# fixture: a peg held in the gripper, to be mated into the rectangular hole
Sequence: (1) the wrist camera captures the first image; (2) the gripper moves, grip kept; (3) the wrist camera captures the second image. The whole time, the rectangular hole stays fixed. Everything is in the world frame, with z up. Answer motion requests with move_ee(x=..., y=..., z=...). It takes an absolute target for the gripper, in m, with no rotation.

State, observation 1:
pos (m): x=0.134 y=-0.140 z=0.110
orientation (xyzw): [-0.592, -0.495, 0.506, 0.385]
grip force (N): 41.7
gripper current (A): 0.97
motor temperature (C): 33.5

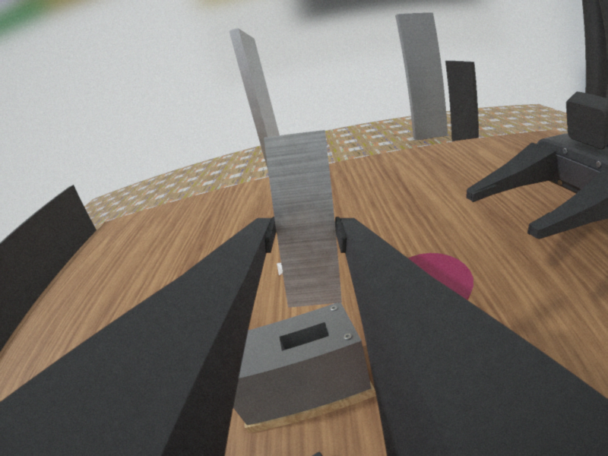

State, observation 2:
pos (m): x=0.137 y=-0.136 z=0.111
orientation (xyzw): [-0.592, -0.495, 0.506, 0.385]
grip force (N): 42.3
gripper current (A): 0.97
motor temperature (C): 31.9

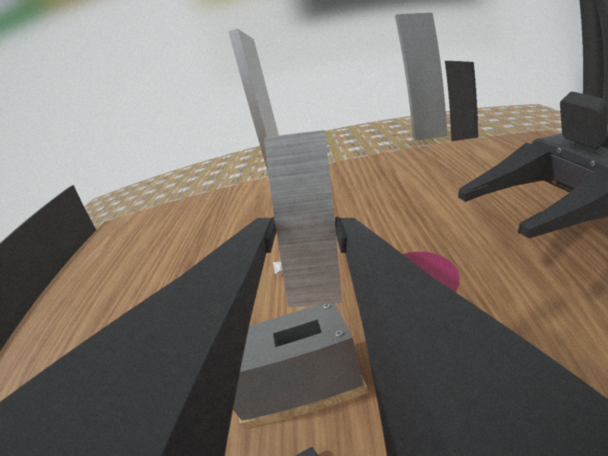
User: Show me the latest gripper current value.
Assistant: 0.97 A
